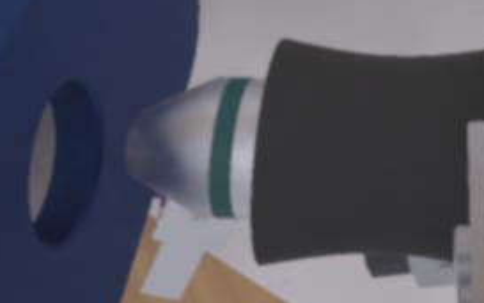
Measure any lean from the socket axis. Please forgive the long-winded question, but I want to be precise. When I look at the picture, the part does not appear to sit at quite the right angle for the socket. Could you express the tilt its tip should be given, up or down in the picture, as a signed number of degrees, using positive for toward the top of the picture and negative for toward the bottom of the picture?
-3°
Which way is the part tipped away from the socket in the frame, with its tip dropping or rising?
rising
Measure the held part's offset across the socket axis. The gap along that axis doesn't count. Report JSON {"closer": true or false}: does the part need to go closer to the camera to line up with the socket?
{"closer": true}
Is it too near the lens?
No
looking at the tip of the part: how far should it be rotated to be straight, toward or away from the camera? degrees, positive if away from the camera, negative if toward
+3°
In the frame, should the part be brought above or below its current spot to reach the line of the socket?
Below
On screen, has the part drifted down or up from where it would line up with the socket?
Up
